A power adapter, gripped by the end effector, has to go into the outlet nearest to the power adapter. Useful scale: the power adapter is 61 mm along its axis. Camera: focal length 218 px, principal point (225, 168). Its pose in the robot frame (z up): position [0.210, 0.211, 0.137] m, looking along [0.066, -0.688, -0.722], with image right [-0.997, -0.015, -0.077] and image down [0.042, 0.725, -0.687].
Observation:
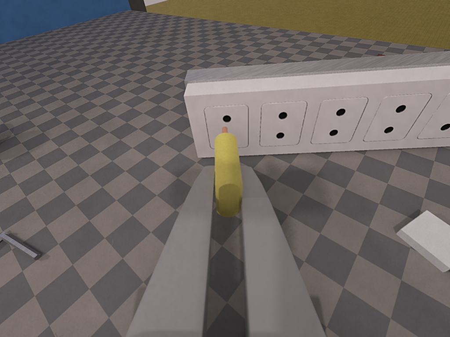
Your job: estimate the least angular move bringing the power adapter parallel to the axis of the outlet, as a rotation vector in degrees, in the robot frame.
[0, 0, -3]

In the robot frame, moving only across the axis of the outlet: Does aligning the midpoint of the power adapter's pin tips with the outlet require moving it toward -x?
yes

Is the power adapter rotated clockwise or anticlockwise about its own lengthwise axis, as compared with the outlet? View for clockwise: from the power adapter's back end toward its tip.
clockwise

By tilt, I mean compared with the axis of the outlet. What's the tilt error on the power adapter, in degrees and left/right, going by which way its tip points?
3° left

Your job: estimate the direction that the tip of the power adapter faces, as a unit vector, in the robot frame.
[0.06, -1.00, 0.00]

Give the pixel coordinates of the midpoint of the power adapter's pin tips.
(224, 138)

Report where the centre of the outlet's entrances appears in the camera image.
(227, 128)

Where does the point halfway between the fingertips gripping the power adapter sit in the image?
(227, 168)

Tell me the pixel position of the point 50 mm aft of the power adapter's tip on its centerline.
(228, 188)

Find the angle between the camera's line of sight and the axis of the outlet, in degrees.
36°

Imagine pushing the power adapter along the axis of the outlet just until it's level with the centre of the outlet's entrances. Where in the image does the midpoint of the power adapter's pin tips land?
(224, 131)
